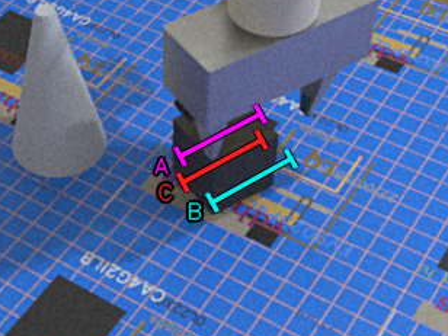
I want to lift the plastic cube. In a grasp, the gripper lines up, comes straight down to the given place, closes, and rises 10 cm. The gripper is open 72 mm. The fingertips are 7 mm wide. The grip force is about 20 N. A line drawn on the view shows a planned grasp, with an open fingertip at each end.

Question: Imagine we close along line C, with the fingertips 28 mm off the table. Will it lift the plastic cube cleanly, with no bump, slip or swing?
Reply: Yes.
